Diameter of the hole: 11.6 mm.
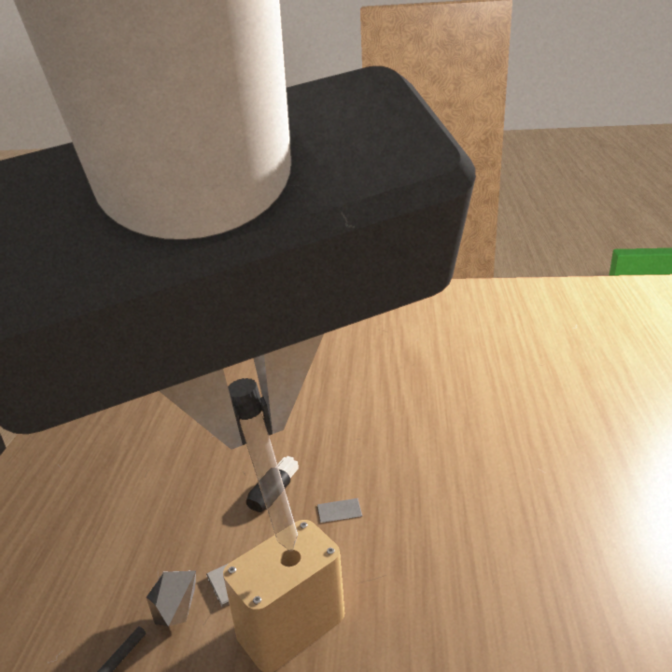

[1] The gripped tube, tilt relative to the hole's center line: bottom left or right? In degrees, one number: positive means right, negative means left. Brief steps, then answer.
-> Bottom at (291, 549)
50 mm back along its center line: (269, 479)
If it were straight, that would be at (281, 476)
The difference has a component of 12.0 px left
At about 2.11 px/mm, that's 12.0 / 2.11 = 5.7 mm
Its rear end leans asin(5.7 / 50) = 7° that way, so its bottom points right
Answer: 7

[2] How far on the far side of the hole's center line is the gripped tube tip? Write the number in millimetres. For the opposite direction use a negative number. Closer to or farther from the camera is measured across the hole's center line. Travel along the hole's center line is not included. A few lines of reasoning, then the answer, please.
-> Bottom at (291, 549), hole at (290, 557)
Gap along the axis ≈ 11.5 mm
Pushed straight in, it lands at (293, 564)
Its miss has a component of 6.9 px toward the camera
Scale that way ≈ 1.5 px/mm
Offset = 6.9 / 1.5 = 4.6 mm
Answer: -4.6

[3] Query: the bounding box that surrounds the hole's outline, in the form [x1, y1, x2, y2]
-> [279, 549, 301, 566]

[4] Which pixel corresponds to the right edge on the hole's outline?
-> (300, 556)

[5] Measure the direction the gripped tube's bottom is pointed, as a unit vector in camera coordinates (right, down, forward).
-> [0.17, 0.84, 0.52]

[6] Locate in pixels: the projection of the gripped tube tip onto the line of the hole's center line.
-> (288, 542)
